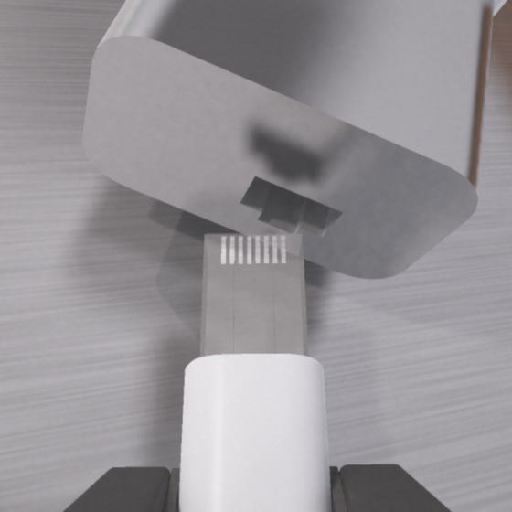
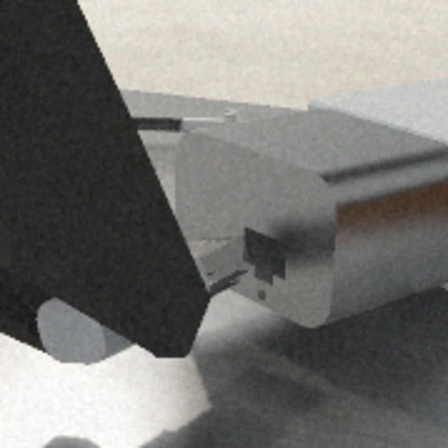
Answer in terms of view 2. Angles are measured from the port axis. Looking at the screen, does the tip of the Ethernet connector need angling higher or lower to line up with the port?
Lower

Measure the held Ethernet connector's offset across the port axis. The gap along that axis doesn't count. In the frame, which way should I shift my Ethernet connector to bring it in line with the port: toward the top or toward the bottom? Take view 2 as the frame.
bottom

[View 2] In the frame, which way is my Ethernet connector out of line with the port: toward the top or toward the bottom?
top

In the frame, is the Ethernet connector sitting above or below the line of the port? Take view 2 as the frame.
Above

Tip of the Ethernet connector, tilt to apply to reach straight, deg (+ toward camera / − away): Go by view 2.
15°

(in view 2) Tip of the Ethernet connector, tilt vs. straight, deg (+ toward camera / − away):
-15°

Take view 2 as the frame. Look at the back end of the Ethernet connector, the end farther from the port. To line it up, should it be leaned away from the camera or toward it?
Away

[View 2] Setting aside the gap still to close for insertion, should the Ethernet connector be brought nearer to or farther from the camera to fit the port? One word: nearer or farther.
nearer

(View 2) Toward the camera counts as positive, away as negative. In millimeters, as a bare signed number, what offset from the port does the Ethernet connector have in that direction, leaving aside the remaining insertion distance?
-2.7

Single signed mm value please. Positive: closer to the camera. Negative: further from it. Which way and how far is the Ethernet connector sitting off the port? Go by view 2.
-2.7

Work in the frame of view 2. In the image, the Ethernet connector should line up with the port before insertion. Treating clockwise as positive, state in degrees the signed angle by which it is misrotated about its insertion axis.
-17°

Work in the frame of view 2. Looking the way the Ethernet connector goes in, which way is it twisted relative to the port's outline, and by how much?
Counterclockwise, 17°

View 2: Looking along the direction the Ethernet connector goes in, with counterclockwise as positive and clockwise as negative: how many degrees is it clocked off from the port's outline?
17°
